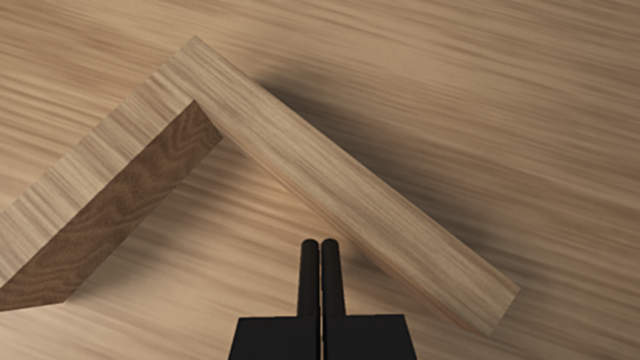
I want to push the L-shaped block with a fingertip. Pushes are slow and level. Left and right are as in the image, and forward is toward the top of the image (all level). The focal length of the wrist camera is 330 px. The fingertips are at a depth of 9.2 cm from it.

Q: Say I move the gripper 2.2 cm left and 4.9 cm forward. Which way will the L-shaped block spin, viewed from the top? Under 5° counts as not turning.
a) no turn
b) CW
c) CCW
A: c

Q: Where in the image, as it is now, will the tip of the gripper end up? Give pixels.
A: (251, 101)
